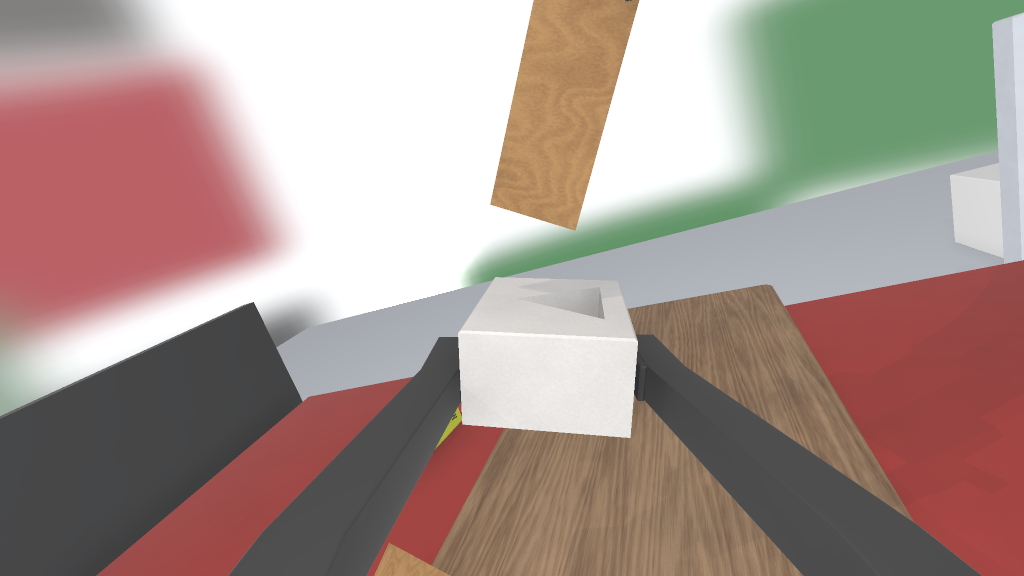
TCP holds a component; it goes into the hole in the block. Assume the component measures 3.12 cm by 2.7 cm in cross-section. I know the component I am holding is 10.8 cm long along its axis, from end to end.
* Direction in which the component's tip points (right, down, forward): [-0.22, 0.93, 0.30]
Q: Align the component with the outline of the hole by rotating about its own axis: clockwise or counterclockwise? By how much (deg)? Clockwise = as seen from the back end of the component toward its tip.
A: 11° clockwise
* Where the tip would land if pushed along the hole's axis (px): x=540, y=291
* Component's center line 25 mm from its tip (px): x=560, y=140
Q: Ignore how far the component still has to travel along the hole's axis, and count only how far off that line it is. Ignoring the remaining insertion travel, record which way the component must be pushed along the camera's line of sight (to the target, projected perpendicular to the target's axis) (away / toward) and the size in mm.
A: Toward, 8.9 mm
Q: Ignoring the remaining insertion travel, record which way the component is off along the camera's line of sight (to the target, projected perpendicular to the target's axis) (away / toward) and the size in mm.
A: Away, 8.9 mm
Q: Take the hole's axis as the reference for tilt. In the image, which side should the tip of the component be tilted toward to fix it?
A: Right
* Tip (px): x=541, y=216
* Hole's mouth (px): x=572, y=300
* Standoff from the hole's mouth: 27.1 mm
